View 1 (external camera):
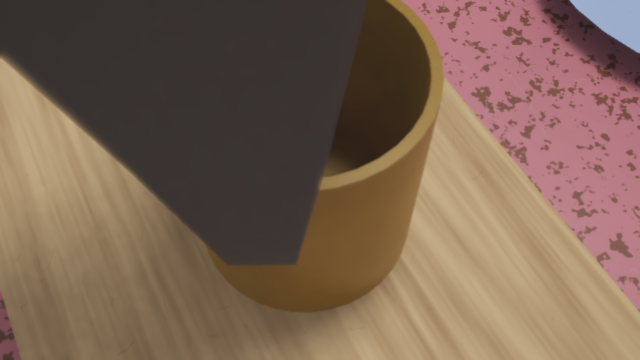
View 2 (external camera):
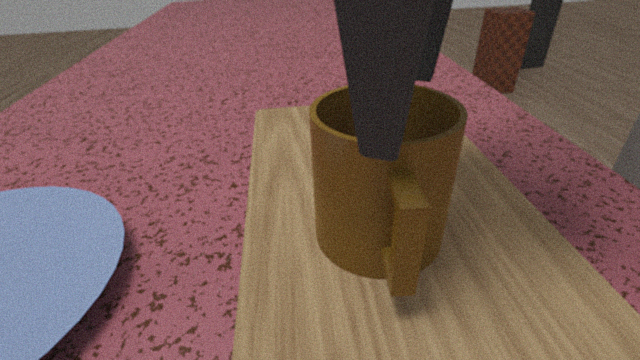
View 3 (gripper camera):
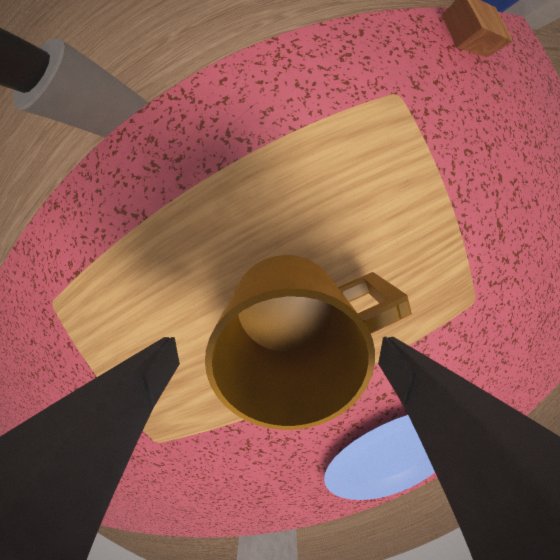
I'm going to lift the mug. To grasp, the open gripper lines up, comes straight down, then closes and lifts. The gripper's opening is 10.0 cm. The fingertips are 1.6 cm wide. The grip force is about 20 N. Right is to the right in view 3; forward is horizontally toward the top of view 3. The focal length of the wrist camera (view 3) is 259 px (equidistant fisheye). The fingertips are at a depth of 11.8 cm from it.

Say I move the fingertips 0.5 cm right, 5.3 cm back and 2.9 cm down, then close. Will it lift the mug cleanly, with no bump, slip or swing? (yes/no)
no
